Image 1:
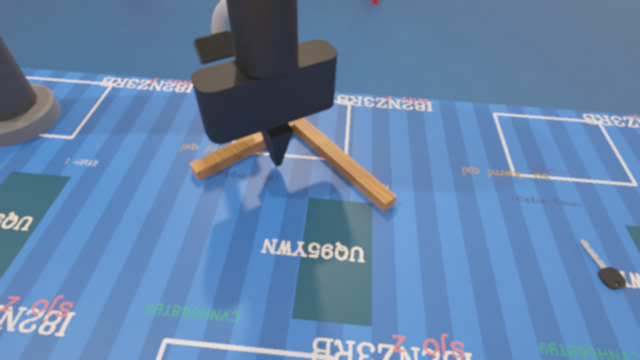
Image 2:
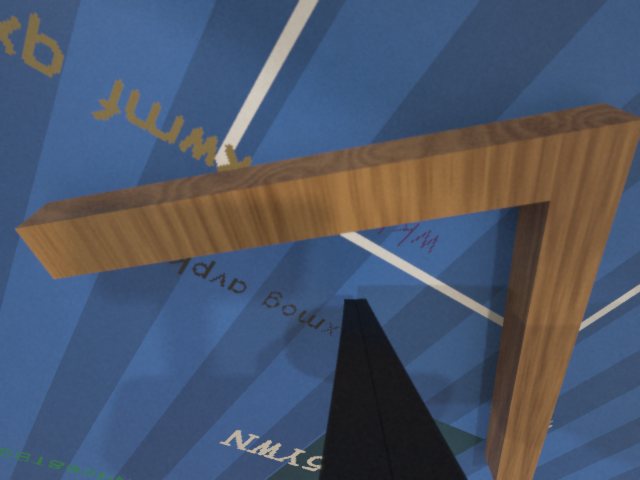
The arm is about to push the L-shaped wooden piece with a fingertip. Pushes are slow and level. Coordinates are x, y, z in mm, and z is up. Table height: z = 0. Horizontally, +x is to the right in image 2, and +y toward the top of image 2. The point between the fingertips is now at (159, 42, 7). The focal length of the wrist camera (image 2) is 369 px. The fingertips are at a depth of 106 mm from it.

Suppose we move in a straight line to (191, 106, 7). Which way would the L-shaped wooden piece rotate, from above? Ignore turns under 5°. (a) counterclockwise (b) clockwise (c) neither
b

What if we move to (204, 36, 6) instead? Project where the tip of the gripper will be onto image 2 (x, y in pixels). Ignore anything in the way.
(503, 325)

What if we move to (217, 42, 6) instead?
(554, 309)

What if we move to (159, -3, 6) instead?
(347, 402)
